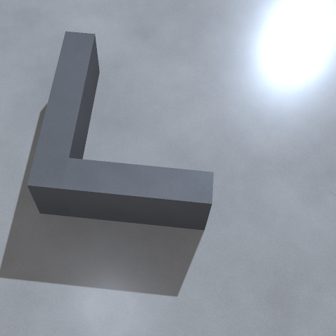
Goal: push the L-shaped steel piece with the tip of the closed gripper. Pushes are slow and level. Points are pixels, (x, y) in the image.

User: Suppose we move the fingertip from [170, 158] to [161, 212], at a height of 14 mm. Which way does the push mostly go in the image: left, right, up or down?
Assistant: down

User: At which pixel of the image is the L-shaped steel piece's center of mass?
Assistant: [96, 150]

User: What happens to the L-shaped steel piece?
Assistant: It slides, and turns clockwise by about 20° (seen from above).
